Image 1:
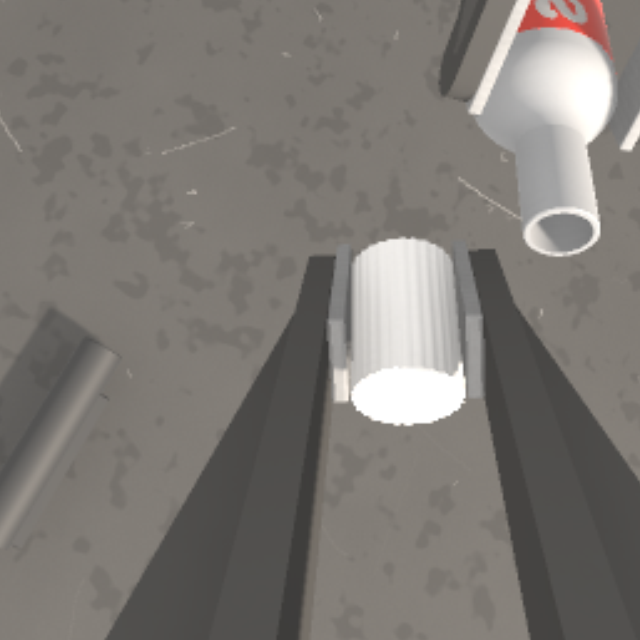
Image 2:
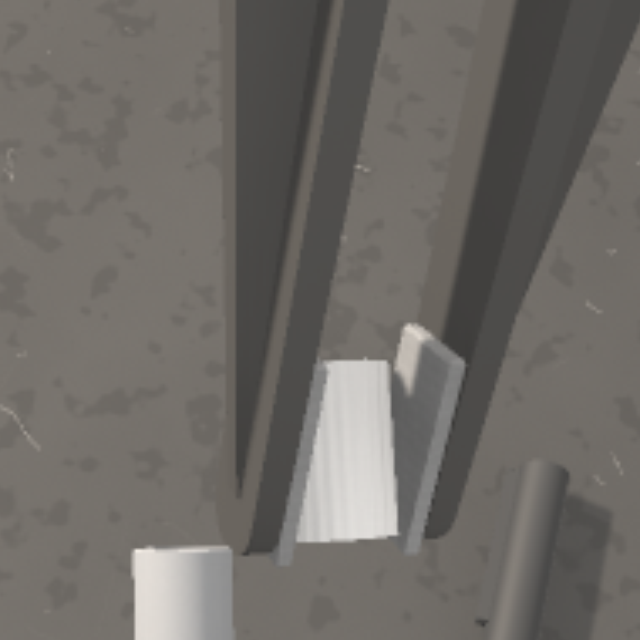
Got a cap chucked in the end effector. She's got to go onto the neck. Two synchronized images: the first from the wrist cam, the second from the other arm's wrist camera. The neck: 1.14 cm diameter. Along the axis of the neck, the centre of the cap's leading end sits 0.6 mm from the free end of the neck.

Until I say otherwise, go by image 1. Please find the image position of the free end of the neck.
(561, 233)

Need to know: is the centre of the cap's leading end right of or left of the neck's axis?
left

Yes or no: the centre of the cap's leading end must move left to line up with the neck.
no

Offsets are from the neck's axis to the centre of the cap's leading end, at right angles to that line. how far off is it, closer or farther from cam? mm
farther, 7.0 mm

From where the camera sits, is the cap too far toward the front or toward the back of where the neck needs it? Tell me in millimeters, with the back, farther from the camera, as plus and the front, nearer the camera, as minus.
+7.0 mm

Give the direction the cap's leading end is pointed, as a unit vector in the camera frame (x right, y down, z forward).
[0.00, -0.69, 0.72]

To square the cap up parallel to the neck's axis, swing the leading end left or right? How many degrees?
right, 3°

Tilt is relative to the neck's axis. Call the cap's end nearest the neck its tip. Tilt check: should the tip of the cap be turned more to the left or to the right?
right

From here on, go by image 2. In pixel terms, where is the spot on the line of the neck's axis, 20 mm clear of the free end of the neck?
(180, 374)

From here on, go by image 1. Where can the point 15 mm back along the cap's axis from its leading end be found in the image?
(406, 354)

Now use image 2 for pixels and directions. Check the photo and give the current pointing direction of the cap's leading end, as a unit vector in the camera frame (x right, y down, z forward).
[0.07, 1.00, 0.04]

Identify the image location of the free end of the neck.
(182, 548)

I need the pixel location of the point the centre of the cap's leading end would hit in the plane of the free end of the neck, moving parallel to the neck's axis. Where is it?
(335, 542)

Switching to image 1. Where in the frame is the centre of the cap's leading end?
(402, 269)

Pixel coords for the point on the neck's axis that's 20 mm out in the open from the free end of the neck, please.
(577, 352)

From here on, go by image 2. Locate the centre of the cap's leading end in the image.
(334, 537)

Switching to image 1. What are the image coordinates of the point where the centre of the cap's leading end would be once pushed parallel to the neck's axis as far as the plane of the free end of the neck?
(402, 266)

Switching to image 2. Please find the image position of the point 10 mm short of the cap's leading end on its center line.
(330, 459)

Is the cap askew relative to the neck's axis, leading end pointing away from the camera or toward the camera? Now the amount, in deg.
away, 1°
